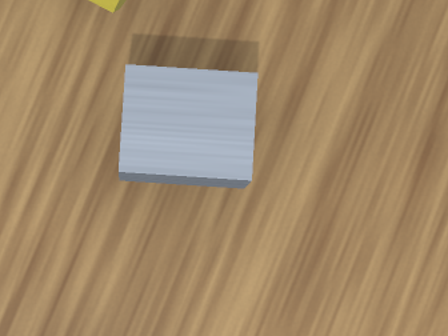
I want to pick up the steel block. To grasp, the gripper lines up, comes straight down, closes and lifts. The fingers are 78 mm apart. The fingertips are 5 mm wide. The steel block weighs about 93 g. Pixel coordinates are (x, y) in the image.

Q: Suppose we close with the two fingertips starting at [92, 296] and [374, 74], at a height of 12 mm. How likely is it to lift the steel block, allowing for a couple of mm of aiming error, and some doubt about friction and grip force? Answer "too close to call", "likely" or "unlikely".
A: unlikely
